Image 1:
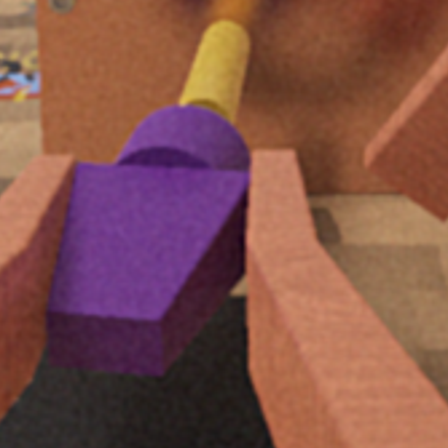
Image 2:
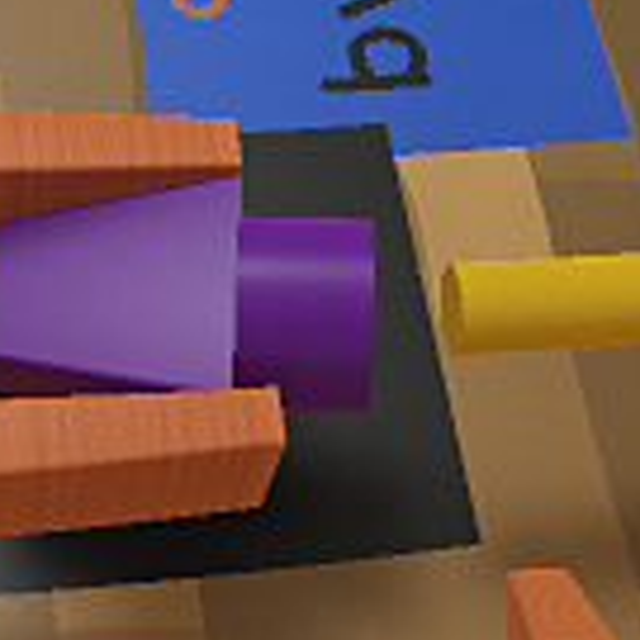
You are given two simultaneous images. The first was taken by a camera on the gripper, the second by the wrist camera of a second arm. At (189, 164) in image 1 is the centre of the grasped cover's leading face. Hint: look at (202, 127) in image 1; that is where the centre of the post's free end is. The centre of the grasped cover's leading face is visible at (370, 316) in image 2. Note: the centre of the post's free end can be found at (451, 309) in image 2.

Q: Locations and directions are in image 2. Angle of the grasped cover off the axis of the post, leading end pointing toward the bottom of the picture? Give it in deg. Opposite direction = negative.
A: 4
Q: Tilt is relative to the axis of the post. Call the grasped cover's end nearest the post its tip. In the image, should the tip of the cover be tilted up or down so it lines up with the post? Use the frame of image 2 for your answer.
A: up
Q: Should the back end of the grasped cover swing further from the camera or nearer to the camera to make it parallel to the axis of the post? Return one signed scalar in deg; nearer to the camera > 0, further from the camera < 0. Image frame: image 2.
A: 8
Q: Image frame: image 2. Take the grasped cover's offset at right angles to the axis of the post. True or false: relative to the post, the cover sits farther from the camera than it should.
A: True
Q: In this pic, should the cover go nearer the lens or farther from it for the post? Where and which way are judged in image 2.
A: Nearer
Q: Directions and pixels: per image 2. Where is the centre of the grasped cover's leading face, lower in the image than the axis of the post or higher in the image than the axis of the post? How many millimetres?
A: Lower, 0.3 mm
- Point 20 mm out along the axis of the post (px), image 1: (187, 181)
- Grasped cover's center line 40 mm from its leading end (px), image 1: (106, 338)
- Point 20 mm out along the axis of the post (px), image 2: (245, 318)
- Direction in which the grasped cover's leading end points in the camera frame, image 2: [1.00, 0.02, 0.00]
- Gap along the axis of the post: 7.4 mm
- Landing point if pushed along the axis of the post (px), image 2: (443, 313)
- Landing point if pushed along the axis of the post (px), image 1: (195, 145)
